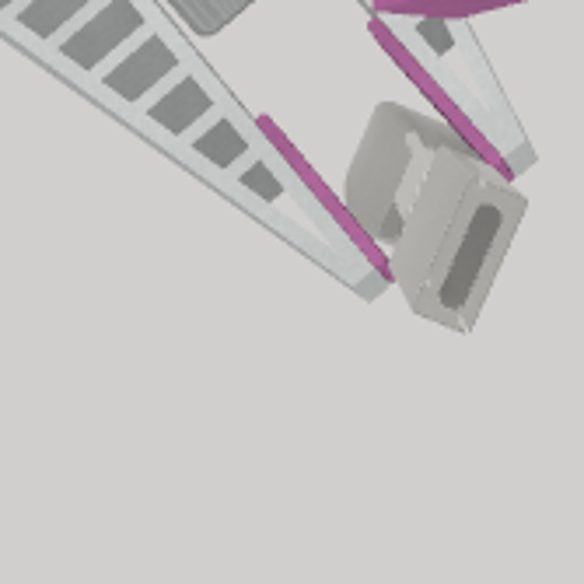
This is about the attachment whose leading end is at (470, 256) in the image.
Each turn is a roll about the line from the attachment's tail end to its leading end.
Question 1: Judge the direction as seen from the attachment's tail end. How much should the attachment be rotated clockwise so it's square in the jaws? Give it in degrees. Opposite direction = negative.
-27

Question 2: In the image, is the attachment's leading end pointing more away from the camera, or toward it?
Toward
